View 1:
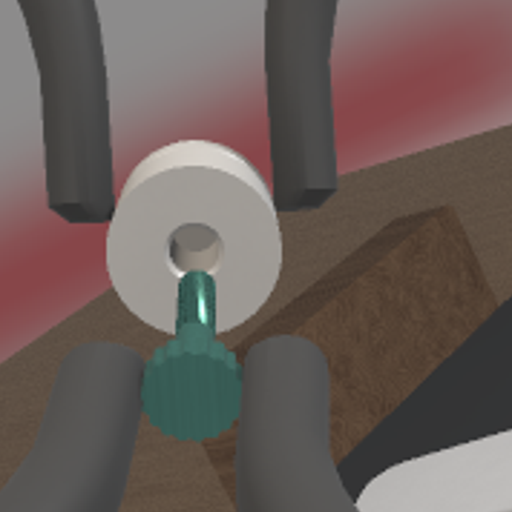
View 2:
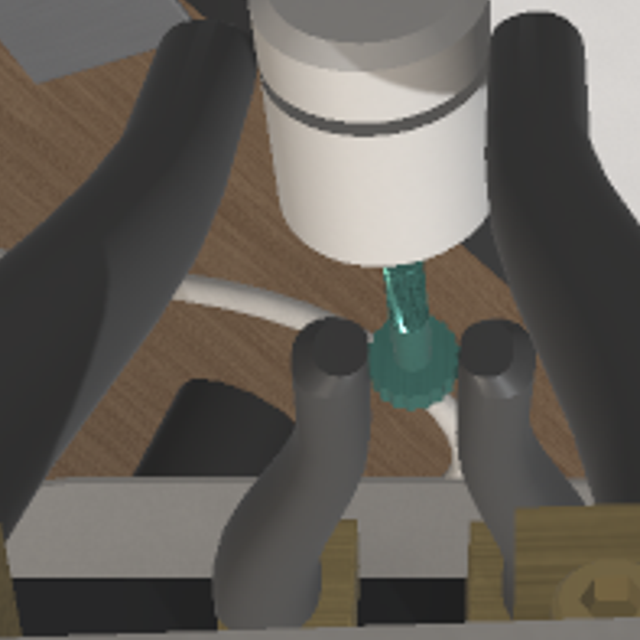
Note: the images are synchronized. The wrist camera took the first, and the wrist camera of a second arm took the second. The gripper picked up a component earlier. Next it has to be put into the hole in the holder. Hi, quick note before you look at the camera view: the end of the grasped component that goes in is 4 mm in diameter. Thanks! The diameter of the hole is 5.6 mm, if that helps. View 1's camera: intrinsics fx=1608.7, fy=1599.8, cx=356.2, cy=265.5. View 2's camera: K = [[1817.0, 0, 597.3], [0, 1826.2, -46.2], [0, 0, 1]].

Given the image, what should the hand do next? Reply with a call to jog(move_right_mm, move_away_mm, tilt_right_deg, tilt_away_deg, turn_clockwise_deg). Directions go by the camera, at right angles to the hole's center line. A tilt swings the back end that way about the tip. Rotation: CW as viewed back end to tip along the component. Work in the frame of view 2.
jog(-0.5, -1.4, 0, -13, 0)
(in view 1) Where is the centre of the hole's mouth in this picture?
(194, 252)
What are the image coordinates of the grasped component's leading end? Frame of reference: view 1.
(197, 285)
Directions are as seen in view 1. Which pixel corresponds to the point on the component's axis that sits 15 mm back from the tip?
(194, 352)
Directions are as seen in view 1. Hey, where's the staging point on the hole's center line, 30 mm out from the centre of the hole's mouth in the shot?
(190, 313)
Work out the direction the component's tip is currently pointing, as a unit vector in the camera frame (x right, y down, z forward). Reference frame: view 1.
[-0.07, -0.42, 0.90]
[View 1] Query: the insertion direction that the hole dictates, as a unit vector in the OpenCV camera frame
[-0.09, -0.20, 0.98]
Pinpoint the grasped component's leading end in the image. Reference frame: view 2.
(402, 256)
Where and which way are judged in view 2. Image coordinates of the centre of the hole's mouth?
(389, 183)
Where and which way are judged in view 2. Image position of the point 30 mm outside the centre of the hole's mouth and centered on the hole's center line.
(410, 394)
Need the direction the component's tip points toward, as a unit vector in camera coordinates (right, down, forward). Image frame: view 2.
[0.03, -0.62, -0.79]
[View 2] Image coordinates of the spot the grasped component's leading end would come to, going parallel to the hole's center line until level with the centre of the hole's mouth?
(393, 171)
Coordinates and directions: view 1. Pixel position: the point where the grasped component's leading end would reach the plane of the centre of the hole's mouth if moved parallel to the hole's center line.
(198, 264)
